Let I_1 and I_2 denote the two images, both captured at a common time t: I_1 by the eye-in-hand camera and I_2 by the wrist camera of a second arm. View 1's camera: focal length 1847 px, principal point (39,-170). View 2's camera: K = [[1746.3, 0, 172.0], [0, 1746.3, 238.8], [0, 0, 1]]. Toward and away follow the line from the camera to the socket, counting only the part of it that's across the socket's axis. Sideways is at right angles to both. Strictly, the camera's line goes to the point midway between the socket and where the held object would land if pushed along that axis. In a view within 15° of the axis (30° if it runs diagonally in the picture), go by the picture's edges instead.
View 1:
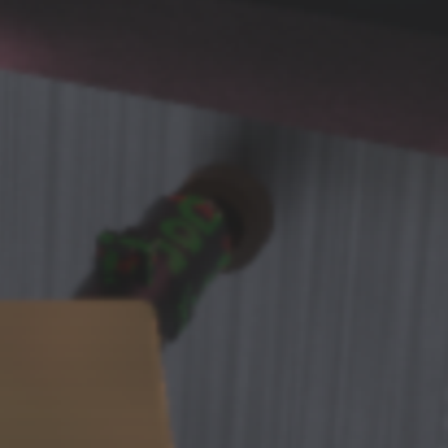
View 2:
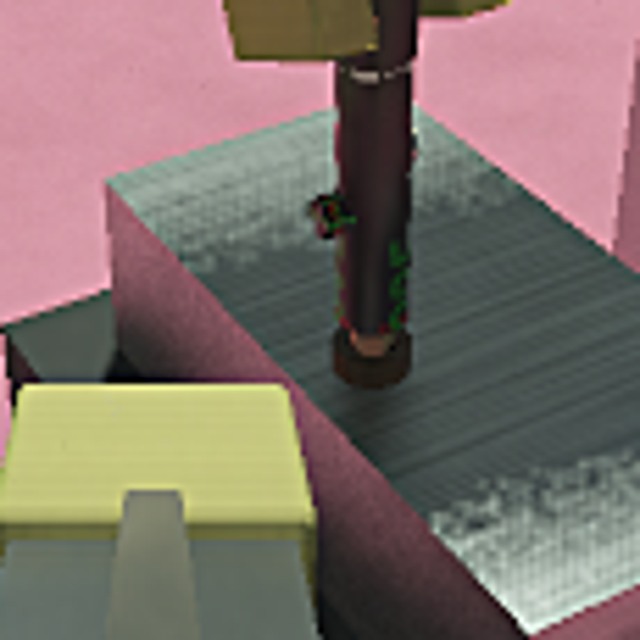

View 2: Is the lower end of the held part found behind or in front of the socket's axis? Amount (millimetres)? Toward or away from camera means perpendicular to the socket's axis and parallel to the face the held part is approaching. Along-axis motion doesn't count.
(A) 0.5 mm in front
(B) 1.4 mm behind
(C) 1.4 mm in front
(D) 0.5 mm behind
C
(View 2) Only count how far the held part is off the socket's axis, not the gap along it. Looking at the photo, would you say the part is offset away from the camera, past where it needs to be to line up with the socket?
No
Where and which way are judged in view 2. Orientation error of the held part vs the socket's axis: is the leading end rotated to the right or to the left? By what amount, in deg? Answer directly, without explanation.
Right, 1 degree
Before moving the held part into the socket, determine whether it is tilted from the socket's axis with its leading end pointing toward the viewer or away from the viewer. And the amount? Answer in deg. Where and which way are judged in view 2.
Away, 1 degree
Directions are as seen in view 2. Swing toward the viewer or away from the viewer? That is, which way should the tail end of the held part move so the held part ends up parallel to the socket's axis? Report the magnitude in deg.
Away, 1 degree
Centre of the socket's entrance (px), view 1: (214,225)
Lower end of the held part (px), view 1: (203,217)
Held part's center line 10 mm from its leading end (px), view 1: (168,259)
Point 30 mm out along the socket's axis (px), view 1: (100,375)
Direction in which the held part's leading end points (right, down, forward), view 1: [0.40, -0.21, 0.89]
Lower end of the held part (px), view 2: (372,346)
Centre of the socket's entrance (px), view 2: (372,340)
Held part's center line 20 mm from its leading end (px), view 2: (373,215)
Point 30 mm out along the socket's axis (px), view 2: (377,137)
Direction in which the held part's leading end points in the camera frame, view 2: [0.06, 0.81, 0.58]
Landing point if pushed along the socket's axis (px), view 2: (372,347)
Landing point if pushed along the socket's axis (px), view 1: (203,216)
